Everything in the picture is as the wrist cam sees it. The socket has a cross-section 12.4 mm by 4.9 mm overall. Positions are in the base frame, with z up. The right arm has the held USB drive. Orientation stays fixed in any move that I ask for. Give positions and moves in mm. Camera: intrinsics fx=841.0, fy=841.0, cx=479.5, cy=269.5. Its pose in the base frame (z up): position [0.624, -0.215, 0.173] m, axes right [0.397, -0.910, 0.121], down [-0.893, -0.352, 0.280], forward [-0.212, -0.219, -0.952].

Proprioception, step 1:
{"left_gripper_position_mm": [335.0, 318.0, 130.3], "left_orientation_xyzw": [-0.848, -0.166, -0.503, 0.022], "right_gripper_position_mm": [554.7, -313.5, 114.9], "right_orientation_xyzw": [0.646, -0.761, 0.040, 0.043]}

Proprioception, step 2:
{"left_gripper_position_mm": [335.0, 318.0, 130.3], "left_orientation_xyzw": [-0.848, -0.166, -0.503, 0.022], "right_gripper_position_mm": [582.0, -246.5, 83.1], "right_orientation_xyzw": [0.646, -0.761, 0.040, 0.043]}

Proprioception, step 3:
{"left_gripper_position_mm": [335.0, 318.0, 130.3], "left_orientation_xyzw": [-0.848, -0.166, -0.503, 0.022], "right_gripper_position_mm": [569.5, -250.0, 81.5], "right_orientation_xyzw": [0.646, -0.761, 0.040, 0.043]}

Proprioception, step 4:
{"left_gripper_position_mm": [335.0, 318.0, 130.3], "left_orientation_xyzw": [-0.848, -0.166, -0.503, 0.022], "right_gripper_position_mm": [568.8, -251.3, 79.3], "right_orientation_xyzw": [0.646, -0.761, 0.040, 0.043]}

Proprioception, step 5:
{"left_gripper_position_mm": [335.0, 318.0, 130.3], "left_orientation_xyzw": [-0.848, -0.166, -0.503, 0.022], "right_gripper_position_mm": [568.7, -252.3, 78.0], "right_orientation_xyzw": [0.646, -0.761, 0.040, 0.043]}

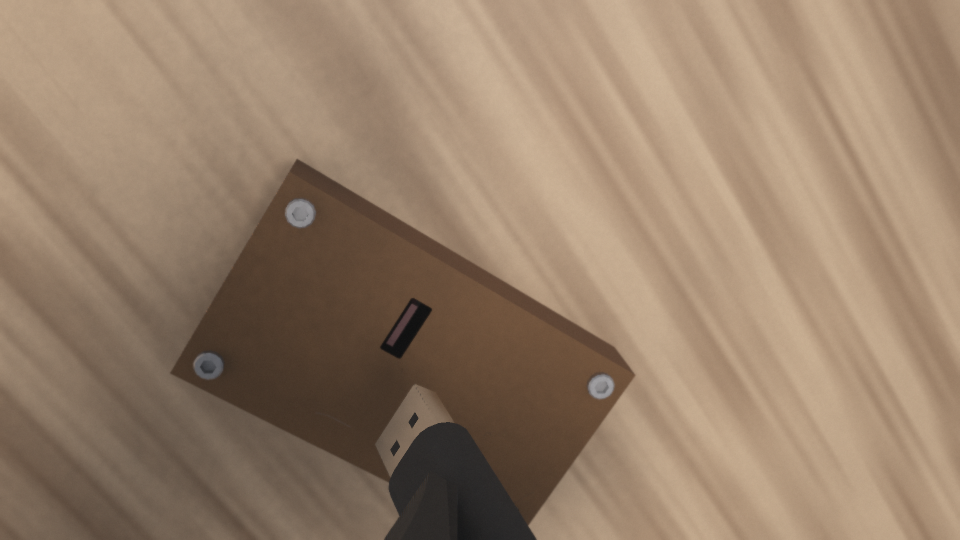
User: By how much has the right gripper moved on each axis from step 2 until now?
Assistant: [-13.3, -5.8, -5.1]
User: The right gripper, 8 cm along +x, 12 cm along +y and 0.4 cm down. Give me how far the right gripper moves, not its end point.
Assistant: [80.0, 120.0, -4.0]
